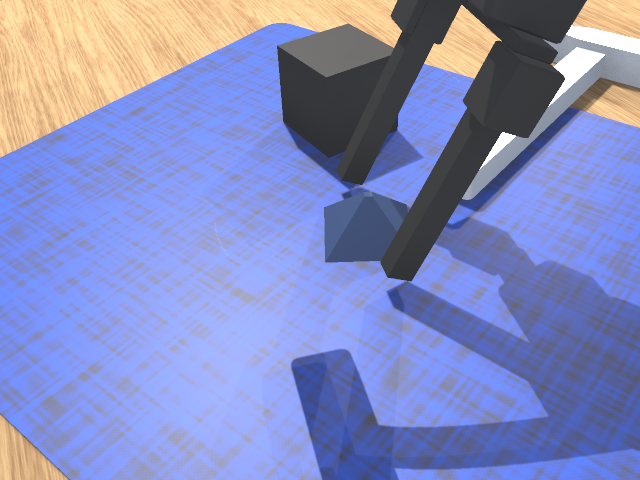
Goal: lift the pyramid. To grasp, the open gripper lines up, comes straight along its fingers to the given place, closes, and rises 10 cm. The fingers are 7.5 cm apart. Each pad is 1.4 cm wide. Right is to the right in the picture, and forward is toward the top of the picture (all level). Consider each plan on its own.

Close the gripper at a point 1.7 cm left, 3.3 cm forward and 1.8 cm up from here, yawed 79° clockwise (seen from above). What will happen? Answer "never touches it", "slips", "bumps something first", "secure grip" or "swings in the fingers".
never touches it

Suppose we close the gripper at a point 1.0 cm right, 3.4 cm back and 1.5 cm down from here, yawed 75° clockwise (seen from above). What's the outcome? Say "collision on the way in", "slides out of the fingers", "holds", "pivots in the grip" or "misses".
collision on the way in
